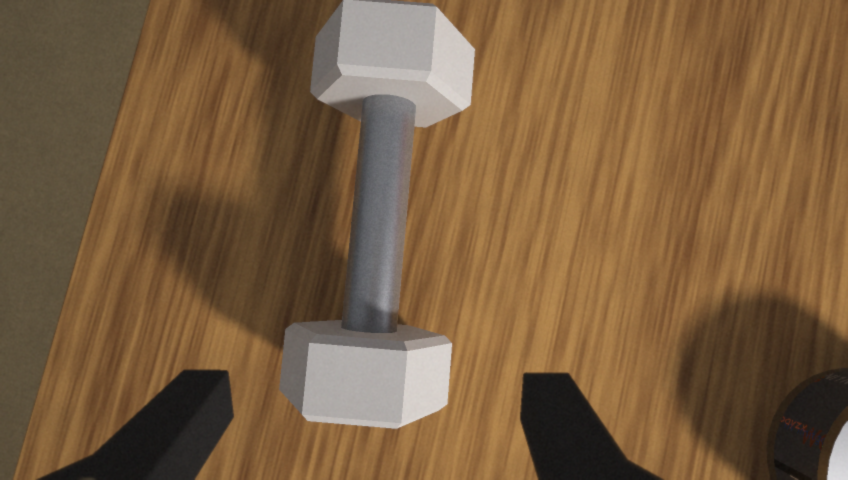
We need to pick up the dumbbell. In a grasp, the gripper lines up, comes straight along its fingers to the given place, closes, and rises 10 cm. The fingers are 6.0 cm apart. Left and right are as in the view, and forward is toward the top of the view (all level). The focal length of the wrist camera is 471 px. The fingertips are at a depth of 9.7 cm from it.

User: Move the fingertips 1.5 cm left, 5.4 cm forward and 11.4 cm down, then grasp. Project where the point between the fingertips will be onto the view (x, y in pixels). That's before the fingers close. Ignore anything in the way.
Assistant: [370, 211]

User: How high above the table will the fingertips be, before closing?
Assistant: 2.4 cm

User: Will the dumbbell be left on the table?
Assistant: No.
